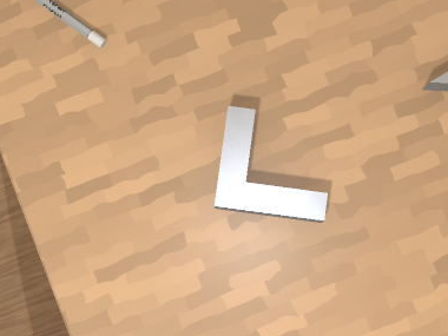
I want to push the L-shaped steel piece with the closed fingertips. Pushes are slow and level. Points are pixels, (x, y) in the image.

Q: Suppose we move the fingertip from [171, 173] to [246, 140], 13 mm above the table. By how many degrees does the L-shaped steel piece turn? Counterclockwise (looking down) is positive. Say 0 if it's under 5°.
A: -30
